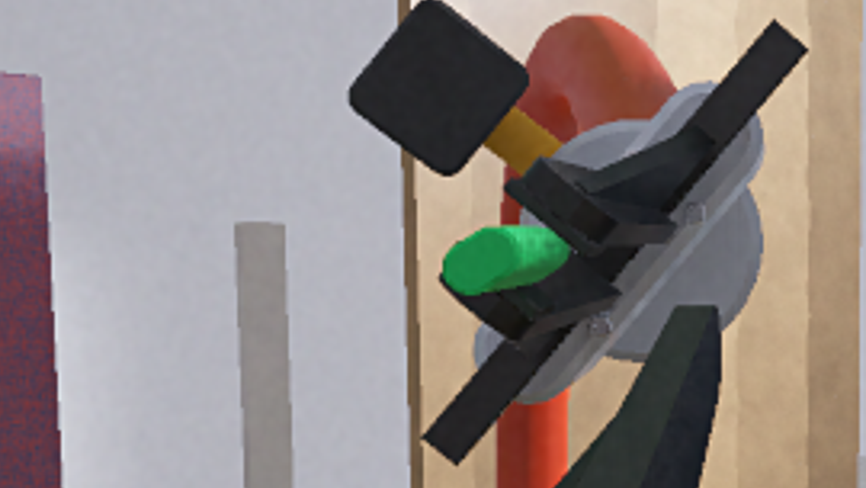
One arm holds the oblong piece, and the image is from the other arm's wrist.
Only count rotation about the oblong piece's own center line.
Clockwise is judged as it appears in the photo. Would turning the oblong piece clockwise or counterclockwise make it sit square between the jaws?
Counterclockwise

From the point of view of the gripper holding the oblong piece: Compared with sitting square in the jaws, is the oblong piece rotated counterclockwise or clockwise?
Counterclockwise
